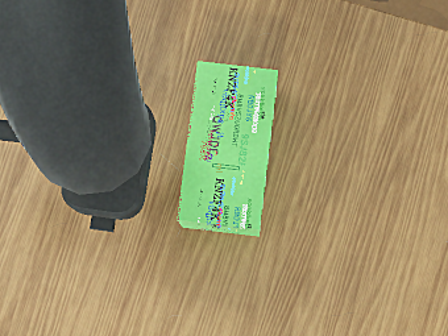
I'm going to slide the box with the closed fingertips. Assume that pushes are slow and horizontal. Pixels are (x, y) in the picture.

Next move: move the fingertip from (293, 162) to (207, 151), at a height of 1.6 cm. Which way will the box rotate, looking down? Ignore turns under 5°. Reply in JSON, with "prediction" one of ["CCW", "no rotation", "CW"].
{"prediction": "no rotation"}

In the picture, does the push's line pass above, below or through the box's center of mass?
Through it

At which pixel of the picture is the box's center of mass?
(229, 151)

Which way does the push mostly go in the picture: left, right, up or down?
left
